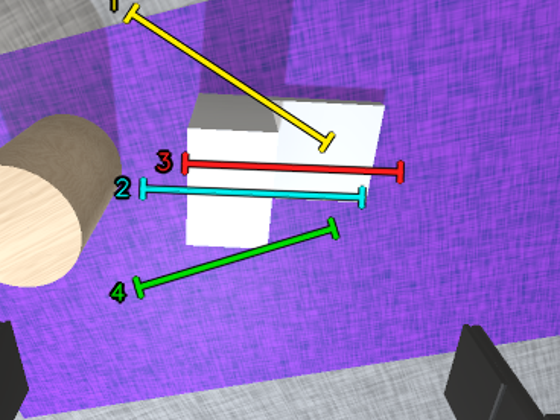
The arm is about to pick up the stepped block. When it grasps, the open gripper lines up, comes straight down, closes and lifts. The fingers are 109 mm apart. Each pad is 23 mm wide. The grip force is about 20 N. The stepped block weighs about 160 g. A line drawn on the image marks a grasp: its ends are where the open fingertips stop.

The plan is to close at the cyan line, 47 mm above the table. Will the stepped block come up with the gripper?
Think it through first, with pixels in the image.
Open fingertips: [143, 188] and [362, 197]
Way in: clear.
The fingers overlap it by 22 mm from their tips.
Width at the pads: 37 mm
Once gripped, the pads press on it head-on.
Weight: about 160 g
Center of mass: [247, 162], 13 mm horizontally from the middle of where it's gripped
The pads can hold that.
Answer: Yes
